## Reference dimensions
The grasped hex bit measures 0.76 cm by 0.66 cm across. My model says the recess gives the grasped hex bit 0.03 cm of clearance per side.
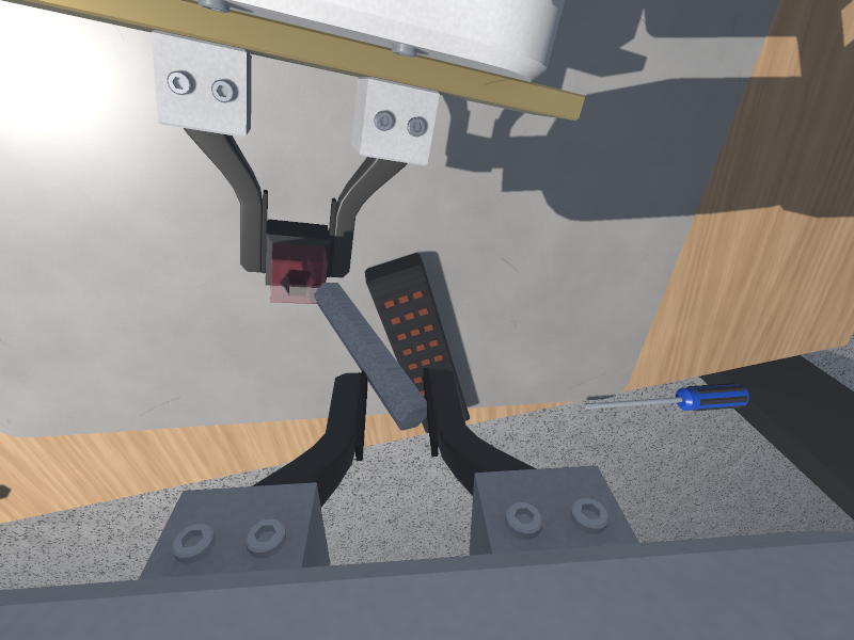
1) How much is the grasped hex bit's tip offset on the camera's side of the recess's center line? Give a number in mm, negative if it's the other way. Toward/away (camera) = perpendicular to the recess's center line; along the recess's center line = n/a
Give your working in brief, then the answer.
Tip at (327, 292), recess at (298, 283)
Gap along the axis ≈ 2.8 mm
Pushed straight in, it lands at (326, 287)
Its miss has a component of 5.6 px farther from the camera
Scale that way ≈ 3.51 px/mm
Offset = 5.6 / 3.51 = 1.6 mm
Final answer: -1.6

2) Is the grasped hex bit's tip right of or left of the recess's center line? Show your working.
Tip at (327, 292), recess at (298, 283)
Gap along the axis ≈ 2.8 mm
Pushed straight in, it lands at (326, 287)
Its miss has a component of 27.1 px right
Scale that way ≈ 4.12 px/mm
Offset = 27.1 / 4.12 = 6.6 mm
Final answer: Right

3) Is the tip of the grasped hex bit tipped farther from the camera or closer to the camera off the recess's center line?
Closer

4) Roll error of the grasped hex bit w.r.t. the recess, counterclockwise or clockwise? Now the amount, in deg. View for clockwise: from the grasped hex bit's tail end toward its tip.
7° clockwise

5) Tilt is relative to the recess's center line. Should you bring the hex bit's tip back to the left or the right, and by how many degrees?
The right, 18°

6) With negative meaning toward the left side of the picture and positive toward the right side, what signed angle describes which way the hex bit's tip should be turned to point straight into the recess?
+18°

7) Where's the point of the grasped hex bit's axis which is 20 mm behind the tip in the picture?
(362, 343)

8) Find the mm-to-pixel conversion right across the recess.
4.2

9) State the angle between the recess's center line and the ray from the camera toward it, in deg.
28

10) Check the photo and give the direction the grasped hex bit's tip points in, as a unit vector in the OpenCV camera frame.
[-0.53, -0.60, 0.60]
